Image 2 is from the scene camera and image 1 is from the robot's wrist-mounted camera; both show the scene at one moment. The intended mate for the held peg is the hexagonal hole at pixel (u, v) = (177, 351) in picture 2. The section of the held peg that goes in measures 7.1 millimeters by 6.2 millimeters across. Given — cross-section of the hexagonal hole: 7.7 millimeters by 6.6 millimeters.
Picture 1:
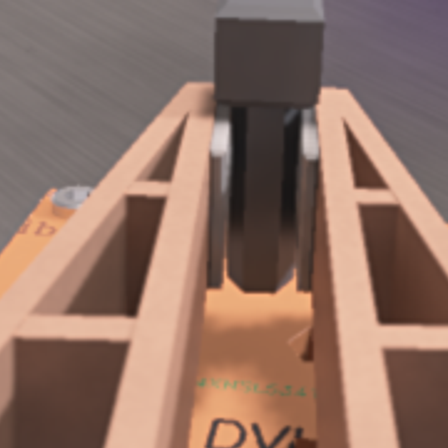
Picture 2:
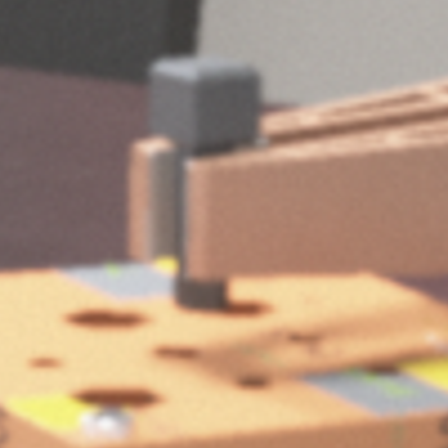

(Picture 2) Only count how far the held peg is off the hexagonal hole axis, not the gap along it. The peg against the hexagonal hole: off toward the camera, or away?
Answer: toward the camera

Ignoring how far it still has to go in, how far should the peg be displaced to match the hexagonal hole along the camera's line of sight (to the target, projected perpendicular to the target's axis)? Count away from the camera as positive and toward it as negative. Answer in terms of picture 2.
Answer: +6.7 mm

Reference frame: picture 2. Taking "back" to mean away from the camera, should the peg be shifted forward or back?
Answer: back

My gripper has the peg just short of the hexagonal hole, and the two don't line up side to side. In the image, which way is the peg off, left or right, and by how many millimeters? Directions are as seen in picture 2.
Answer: Right, 2.9 mm
